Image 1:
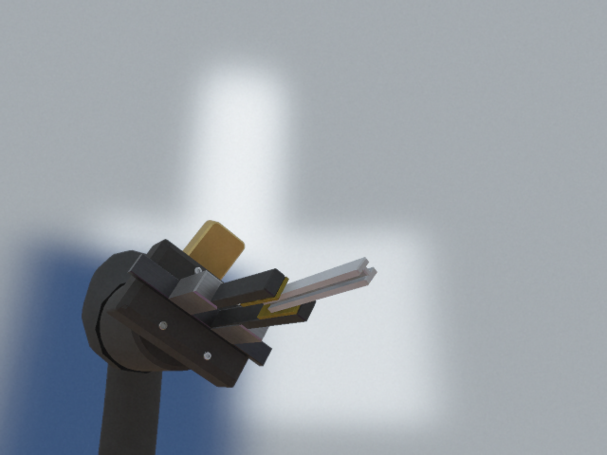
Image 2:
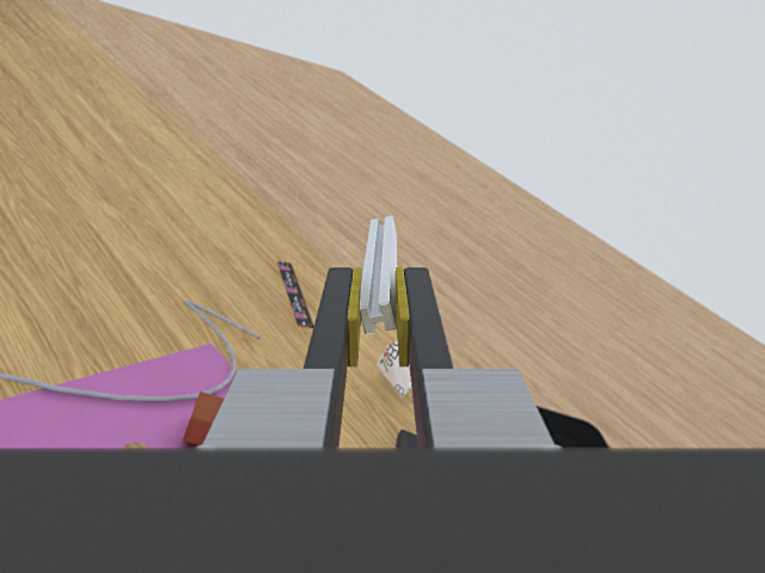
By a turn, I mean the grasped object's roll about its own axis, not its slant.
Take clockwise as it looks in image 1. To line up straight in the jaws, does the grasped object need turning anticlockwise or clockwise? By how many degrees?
13 degrees anticlockwise
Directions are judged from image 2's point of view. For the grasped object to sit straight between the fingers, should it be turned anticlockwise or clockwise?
clockwise
